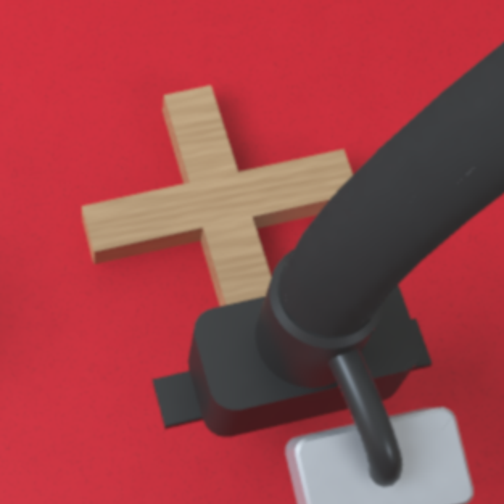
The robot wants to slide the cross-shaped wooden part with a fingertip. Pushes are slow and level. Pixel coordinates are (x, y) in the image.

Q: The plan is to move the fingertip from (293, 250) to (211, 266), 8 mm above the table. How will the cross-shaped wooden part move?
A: It slides, and turns clockwise by about 25° (seen from above).
